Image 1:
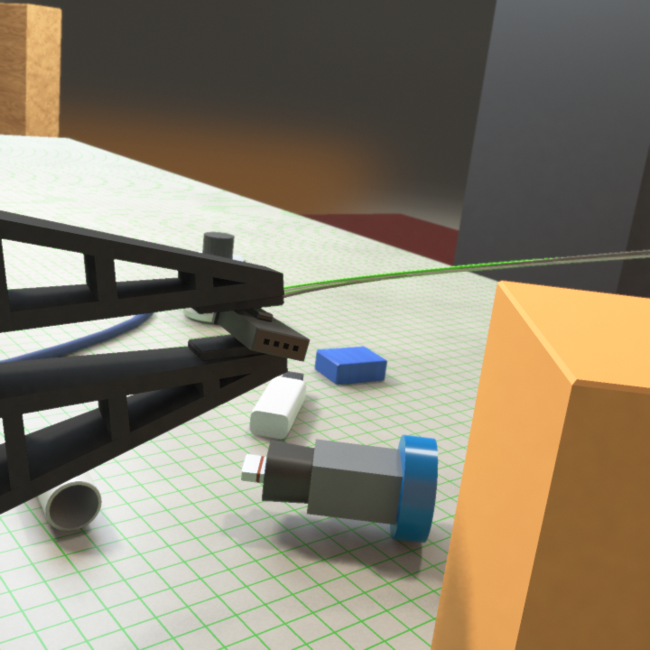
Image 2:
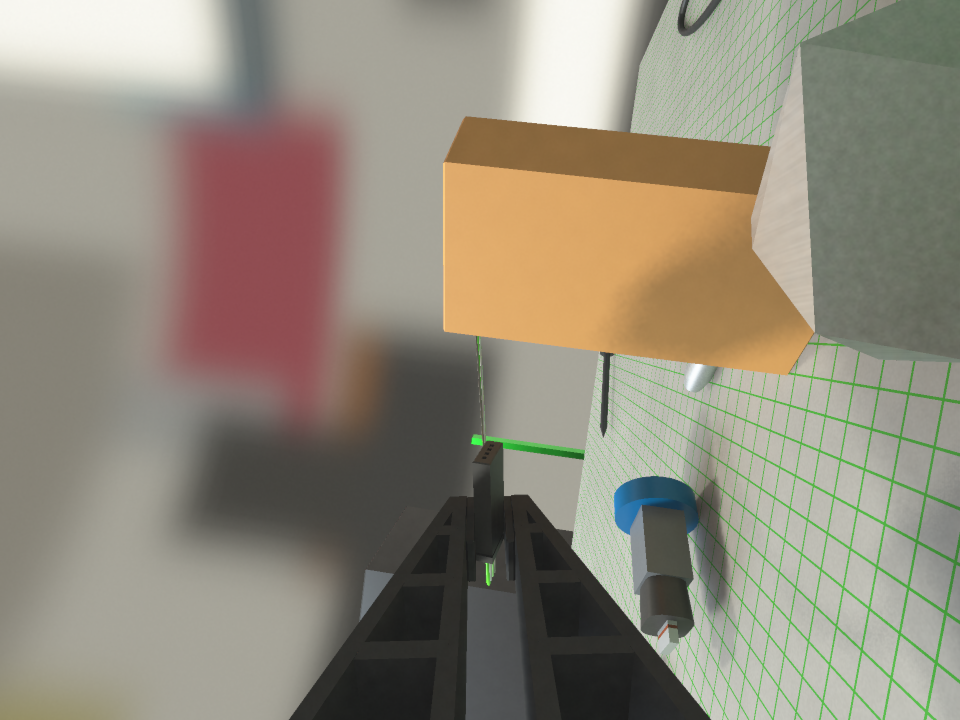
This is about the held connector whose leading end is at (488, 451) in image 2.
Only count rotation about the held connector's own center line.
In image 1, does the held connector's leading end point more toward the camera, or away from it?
Toward
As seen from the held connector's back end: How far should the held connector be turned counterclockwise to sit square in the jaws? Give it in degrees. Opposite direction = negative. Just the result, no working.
-19
